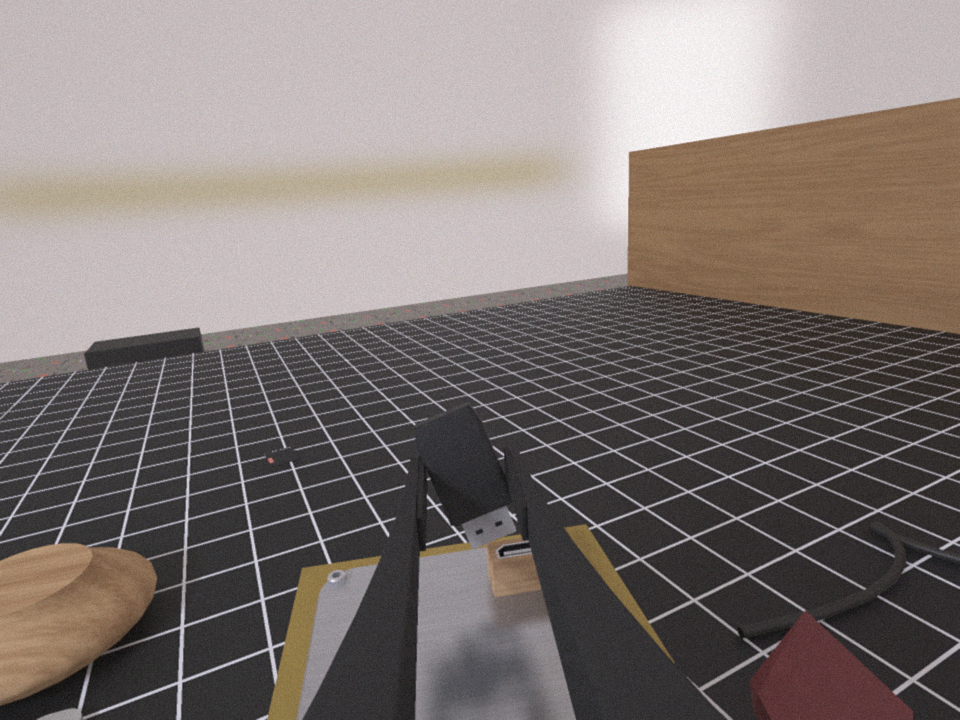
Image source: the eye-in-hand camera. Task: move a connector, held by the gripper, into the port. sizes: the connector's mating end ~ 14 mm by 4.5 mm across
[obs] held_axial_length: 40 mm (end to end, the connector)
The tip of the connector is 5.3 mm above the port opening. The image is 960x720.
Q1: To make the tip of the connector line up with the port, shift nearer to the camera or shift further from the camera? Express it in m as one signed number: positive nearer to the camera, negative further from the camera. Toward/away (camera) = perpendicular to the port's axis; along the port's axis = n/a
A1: -0.002
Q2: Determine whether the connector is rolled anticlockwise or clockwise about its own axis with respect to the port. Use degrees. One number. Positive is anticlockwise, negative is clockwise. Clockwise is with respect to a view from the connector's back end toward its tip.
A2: -5
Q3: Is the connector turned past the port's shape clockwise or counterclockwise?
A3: clockwise
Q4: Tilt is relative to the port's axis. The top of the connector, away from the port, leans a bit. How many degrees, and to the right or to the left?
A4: 19° to the left
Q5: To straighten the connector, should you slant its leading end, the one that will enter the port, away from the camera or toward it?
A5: away
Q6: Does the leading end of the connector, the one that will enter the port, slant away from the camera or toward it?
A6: toward
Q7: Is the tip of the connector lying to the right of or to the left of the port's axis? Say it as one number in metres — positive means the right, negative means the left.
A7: -0.008
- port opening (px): (522, 548)
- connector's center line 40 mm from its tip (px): (442, 415)
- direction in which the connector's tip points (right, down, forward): [0.38, 0.92, 0.08]
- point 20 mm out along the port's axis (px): (519, 489)
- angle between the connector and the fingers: 102°
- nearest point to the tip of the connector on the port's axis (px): (521, 533)
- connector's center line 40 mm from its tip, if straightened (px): (486, 412)
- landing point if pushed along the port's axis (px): (495, 553)
